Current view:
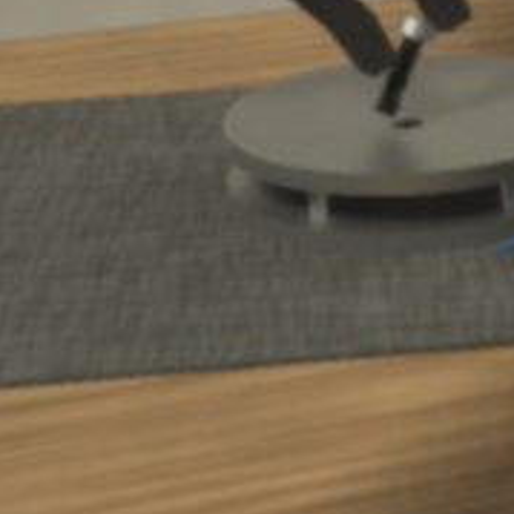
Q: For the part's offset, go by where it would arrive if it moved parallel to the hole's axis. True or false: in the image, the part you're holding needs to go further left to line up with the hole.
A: False

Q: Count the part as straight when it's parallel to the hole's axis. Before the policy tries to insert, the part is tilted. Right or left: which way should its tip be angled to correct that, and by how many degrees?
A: Right, 25 degrees

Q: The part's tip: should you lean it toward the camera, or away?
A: away
